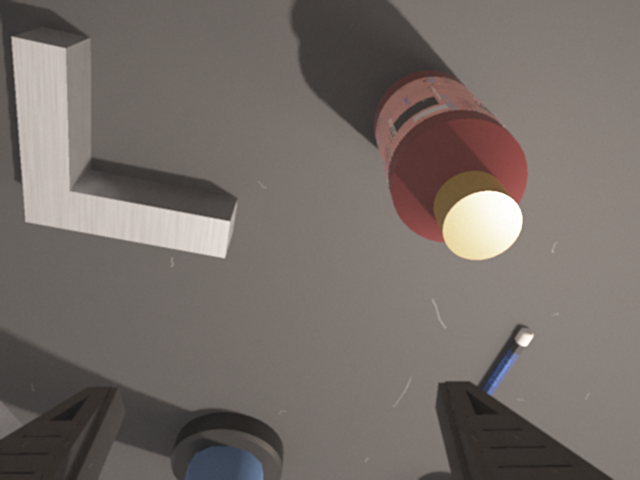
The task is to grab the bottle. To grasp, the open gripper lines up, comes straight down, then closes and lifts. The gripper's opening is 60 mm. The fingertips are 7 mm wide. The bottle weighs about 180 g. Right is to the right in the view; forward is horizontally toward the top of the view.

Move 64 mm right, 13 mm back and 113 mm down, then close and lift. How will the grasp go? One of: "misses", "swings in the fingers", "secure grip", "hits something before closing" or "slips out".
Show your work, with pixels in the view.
Open fingertips: [388, 203] and [542, 200]
Their height above the table: 104 mm
Way in: clear.
The fingers overlap it by 19 mm from their tips.
Width at the pads: 27 mm
Once gripped, the pads press on it head-on.
Weight: about 180 g
Center of mass: [442, 155], 1 mm horizontally from the middle of where it's gripped
The pads can hold that.
Answer: secure grip

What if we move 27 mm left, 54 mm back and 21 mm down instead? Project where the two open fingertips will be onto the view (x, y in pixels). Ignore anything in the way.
[86, 478] and [301, 475]

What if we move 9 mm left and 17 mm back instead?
[93, 455] and [382, 452]
